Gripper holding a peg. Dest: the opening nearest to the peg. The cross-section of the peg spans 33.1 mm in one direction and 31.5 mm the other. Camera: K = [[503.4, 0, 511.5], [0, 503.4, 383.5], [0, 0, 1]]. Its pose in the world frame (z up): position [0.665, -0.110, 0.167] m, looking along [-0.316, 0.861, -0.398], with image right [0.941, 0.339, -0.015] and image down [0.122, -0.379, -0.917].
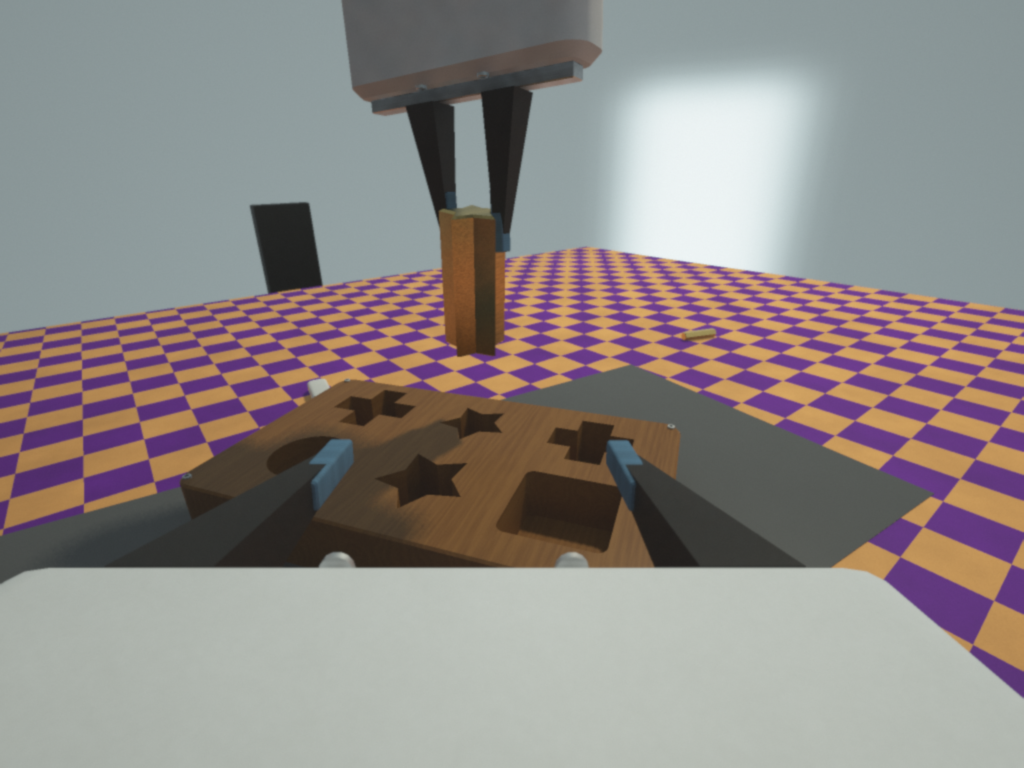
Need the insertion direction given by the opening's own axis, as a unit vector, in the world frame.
[0.00, 0.00, -1.00]

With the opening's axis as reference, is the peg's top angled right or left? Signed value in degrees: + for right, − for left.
+1

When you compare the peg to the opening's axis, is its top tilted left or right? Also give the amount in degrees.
1° right

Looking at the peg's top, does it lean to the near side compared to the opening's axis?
yes

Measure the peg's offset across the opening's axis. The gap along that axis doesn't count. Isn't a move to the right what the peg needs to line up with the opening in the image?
No

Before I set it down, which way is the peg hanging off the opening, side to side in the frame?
Right

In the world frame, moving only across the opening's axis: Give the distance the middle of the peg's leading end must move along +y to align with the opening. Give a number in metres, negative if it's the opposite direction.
-0.0064

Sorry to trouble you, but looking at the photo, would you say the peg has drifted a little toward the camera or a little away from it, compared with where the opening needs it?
away

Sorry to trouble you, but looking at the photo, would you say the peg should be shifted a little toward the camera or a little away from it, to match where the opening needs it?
toward

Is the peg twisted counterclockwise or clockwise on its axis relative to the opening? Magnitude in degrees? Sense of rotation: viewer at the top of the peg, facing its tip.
11° clockwise

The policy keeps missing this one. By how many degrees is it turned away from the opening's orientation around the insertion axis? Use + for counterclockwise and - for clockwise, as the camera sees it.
-11°

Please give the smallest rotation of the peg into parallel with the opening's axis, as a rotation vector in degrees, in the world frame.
[-6, -4, 0]
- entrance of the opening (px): (474, 422)
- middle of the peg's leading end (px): (475, 346)
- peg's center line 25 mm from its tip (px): (474, 304)
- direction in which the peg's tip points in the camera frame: [-0.02, 0.86, 0.50]
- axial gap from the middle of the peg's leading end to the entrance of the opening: 0.0444 m
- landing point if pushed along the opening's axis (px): (478, 417)
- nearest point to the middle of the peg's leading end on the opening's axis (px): (471, 350)
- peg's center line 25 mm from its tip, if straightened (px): (473, 302)
